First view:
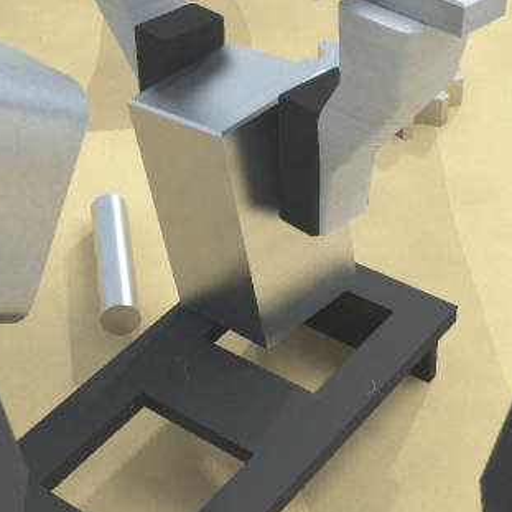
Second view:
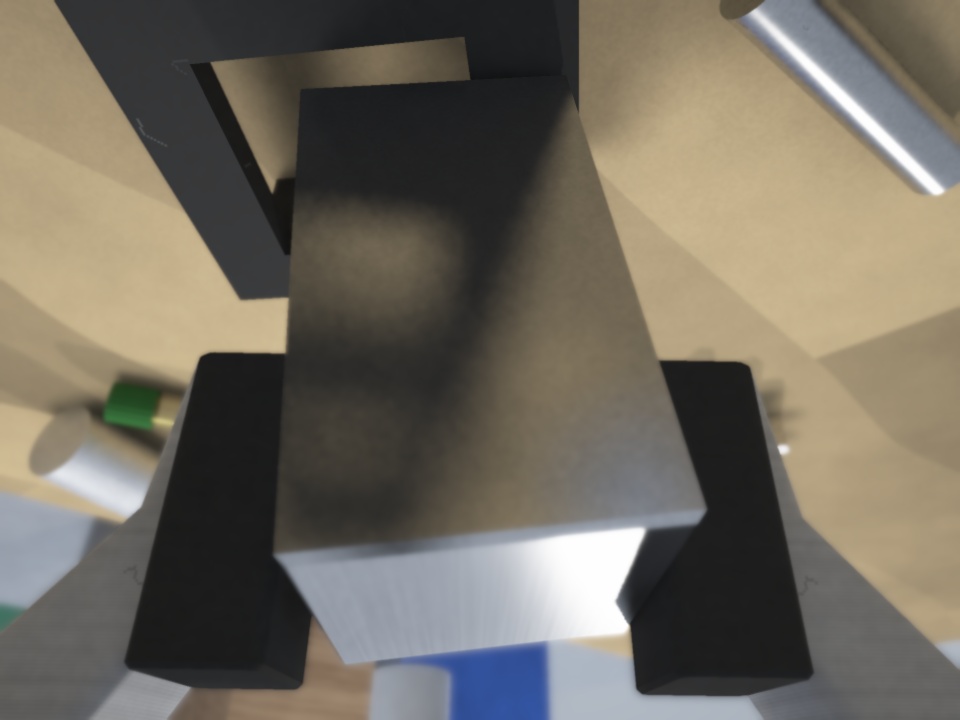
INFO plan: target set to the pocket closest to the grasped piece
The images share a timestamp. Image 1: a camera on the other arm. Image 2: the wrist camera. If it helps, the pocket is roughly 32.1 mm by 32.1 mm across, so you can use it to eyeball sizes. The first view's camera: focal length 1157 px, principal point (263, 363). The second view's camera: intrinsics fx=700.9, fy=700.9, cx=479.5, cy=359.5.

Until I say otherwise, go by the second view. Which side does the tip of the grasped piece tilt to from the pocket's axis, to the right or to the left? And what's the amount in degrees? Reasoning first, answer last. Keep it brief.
Tip at (439, 182)
50 mm back along its center line: (483, 550)
If it were straight, that would be at (409, 557)
The difference has a component of 71.4 px to the right
At about 11.0 px/mm, that's 71.4 / 11.0 = 6.5 mm
Its back end leans asin(6.5 / 50) = 7° that way, so its tip points to the left
=> 7° left
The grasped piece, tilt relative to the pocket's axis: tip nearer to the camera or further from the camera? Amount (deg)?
2° further
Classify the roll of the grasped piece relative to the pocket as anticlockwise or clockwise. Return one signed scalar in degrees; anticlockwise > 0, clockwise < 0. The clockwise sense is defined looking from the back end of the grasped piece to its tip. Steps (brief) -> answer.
Across its tip, its midline runs from (328, 189) to (546, 175)
Matched to the pocket, that would run from (331, 200) to (547, 164)
So it's rolled about 8° clockwise
=> -8
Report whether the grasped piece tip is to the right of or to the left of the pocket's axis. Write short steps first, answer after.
Tip at (439, 182), pocket at (360, 163)
Gap along the axis ≈ 2.3 mm
Pushed straight in, it lands at (440, 170)
Its miss has a component of 80.2 px to the right
Scale that way ≈ 7.64 px/mm
Offset = 80.2 / 7.64 = 10.5 mm
=> right
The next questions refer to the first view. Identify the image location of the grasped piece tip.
(268, 295)
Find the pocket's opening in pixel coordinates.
(298, 324)
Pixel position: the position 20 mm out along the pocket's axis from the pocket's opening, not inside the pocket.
(294, 257)
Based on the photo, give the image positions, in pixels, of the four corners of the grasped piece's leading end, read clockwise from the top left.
(185, 305), (269, 246), (353, 284), (267, 349)
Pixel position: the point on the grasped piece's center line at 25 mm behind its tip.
(250, 206)
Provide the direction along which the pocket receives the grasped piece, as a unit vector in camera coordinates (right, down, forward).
[0.06, 0.71, 0.70]
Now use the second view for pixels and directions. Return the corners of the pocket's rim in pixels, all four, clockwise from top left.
(189, 64), (464, 36), (493, 241), (284, 255)
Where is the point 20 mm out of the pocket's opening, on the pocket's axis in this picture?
(339, 278)
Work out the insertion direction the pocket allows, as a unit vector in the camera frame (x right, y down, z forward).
[0.02, -0.82, 0.57]
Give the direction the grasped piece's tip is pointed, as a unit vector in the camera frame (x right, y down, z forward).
[-0.11, -0.81, 0.58]
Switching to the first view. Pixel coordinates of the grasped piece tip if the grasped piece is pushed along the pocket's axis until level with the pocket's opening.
(269, 302)
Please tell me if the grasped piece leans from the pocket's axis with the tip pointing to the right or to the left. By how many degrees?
6° right
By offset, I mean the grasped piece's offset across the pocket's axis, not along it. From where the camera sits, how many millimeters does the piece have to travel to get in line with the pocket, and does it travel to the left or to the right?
6.5 mm, to the right
